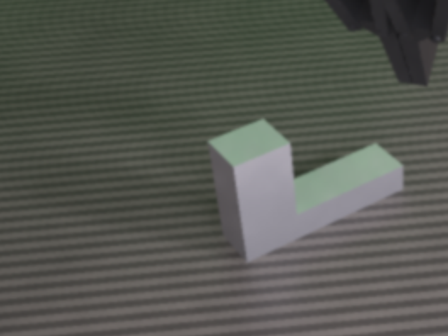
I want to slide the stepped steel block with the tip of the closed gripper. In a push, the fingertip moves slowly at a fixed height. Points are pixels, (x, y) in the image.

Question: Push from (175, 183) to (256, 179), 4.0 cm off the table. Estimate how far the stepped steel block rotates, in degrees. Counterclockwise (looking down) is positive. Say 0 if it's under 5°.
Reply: 9
